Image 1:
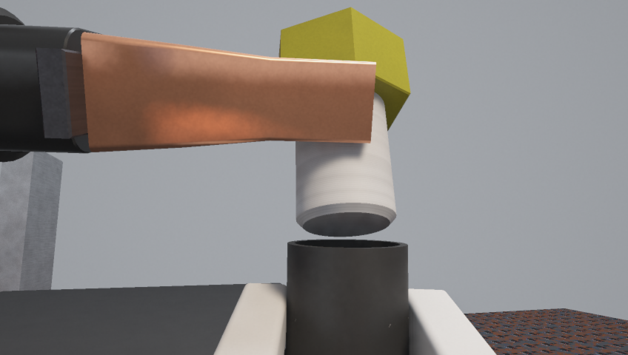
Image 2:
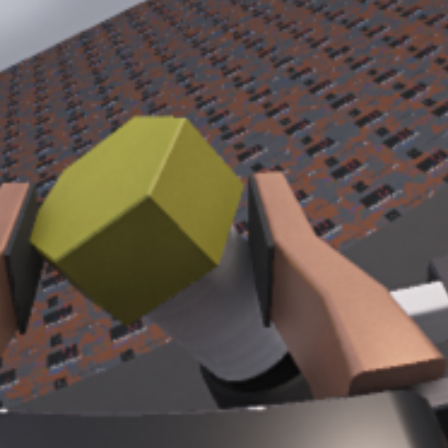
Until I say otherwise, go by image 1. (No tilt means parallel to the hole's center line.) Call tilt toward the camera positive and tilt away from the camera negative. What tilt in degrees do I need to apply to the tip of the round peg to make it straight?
-18.0°

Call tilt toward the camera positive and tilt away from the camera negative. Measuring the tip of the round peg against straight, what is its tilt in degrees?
+18.0°

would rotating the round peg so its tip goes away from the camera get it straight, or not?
yes

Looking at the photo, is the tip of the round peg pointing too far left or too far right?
It's pointing too far right.

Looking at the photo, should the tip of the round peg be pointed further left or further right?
It should be pointed further left.

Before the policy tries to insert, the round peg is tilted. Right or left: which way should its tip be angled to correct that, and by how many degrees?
Left, 3.3 degrees
